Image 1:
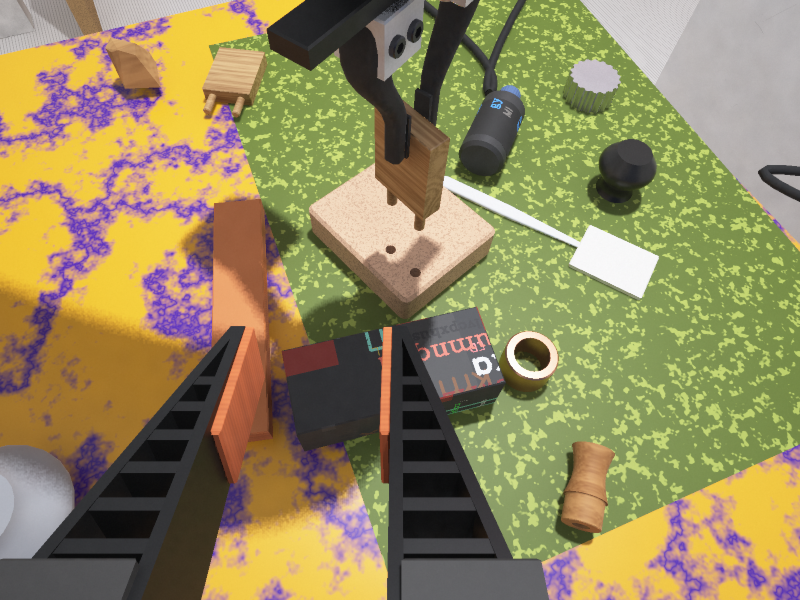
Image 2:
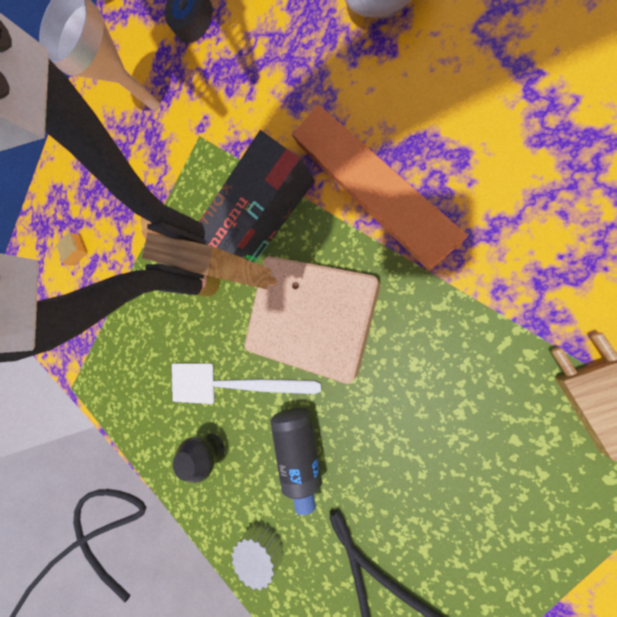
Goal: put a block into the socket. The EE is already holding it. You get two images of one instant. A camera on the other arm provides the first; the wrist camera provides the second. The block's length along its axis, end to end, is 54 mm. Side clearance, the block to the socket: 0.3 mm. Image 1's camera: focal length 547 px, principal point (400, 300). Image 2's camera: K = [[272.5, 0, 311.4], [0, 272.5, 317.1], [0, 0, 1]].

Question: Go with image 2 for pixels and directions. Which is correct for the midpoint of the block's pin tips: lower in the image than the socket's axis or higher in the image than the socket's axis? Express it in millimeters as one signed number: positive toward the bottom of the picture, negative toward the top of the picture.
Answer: 1.6

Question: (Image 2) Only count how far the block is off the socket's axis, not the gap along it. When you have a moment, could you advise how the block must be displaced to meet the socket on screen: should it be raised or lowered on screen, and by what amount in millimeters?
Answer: Raised, 1.6 mm

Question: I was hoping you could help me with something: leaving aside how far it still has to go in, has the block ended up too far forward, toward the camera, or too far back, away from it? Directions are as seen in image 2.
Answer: forward

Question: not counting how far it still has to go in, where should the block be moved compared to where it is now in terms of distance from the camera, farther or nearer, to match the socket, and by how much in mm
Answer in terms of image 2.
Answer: farther, 2.2 mm

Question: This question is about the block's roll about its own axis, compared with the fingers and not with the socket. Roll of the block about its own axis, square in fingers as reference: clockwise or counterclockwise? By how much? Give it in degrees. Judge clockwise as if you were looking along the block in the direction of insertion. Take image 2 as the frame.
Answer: Clockwise, 13°
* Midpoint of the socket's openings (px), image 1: (402, 260)
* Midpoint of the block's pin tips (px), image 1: (405, 214)
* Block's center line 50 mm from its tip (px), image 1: (411, 128)
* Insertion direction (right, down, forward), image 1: [-0.03, 0.48, 0.88]
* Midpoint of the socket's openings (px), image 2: (283, 282)
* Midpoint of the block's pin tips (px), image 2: (258, 278)
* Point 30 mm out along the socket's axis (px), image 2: (258, 274)
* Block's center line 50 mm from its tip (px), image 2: (183, 255)
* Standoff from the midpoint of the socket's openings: 32.8 mm
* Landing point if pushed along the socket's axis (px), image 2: (285, 286)
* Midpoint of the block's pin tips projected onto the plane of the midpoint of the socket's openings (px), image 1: (402, 256)
